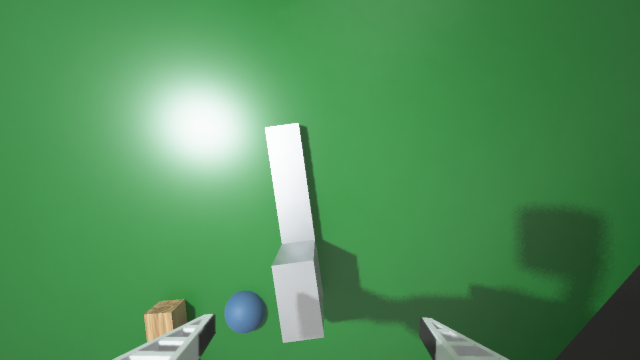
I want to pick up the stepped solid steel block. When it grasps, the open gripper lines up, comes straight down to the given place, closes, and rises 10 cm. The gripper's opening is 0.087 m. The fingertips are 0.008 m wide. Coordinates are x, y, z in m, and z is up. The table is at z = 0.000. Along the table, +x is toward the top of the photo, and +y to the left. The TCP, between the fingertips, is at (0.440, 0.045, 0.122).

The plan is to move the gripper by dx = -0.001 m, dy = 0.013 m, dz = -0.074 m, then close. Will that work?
Yes.
